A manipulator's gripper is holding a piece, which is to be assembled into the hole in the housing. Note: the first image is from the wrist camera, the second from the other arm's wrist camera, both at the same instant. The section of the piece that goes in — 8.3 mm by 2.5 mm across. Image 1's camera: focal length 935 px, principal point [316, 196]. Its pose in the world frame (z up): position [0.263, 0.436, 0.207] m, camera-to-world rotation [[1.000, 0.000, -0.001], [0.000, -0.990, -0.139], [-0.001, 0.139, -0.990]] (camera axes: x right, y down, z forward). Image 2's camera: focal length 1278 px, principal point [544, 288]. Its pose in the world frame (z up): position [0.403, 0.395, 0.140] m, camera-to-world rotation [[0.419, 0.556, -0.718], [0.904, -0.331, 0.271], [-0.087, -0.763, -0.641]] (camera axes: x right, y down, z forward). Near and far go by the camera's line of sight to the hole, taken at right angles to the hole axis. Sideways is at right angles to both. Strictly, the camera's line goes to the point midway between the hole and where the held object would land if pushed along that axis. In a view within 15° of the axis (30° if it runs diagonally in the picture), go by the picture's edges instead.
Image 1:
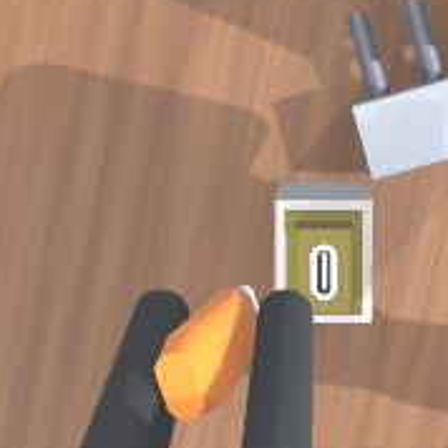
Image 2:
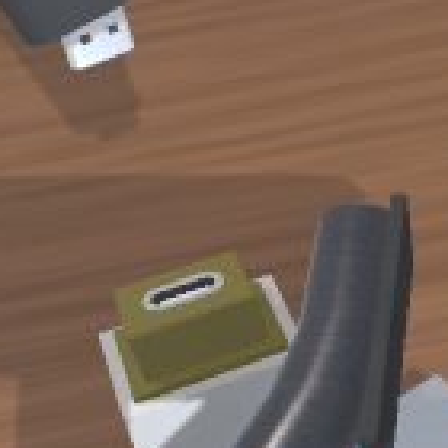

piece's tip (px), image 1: [251, 309]
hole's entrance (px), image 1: [323, 272]
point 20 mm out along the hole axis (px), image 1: [324, 299]
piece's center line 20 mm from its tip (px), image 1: [215, 347]
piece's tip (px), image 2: [104, 58]
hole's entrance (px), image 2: [183, 291]
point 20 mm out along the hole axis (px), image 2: [138, 164]
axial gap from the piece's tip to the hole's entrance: 28.8 mm
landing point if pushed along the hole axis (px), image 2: [169, 243]
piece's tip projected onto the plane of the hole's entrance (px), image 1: [262, 269]

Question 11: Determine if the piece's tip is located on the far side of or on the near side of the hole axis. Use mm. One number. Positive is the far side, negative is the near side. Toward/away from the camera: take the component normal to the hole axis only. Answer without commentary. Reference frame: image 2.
11.4

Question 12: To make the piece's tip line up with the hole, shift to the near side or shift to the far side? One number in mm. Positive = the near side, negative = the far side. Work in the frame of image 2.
11.4

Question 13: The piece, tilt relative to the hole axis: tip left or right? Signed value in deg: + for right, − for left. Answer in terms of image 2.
0

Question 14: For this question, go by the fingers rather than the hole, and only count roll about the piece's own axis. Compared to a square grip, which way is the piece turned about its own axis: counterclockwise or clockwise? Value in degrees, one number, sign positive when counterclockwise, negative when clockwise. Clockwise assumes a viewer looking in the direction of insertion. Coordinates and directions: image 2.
19

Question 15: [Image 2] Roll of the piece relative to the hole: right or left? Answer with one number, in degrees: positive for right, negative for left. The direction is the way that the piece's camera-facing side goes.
19

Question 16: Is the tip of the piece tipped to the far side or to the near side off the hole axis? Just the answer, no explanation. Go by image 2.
near side

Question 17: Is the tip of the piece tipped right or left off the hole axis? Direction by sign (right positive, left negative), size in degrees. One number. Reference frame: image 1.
10

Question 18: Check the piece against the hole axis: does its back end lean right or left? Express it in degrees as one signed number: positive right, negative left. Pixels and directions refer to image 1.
-10

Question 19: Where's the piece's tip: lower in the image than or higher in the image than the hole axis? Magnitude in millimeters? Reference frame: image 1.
0.5 mm higher
